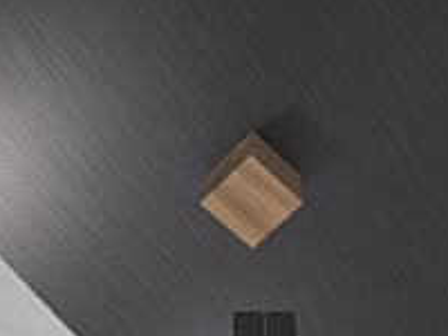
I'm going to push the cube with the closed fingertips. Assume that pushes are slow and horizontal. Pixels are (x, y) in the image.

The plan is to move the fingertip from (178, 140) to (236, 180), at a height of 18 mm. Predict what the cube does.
It slides along with almost no turn.
